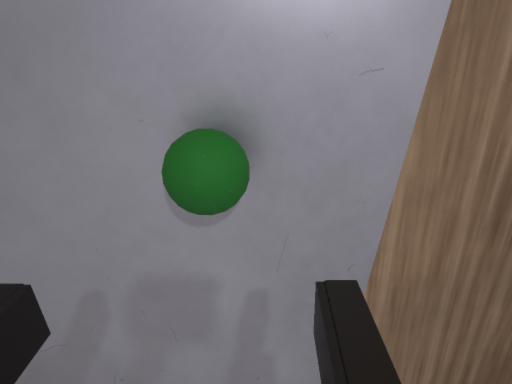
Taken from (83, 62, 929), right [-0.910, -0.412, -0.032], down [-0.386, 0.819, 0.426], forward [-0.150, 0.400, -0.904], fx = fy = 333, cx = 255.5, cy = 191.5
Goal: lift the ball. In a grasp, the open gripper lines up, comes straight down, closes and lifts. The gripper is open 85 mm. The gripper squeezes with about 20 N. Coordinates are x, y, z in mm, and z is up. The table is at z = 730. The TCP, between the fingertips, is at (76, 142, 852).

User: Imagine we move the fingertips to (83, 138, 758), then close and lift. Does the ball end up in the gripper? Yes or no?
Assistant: Yes
